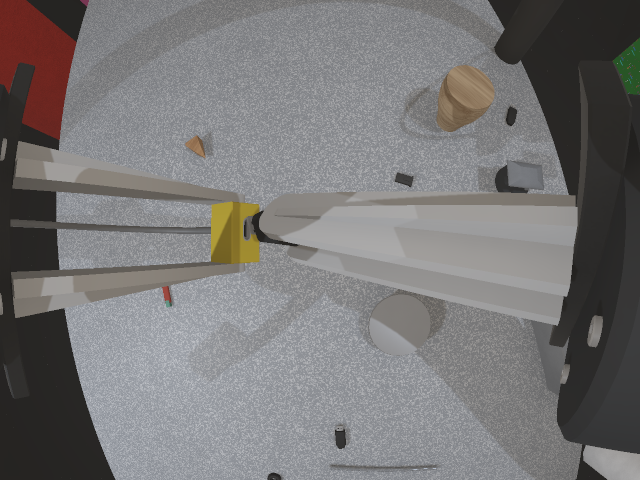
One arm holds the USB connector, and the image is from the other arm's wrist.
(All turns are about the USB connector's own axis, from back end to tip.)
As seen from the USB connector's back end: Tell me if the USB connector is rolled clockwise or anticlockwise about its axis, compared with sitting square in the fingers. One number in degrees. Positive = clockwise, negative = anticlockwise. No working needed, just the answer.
31
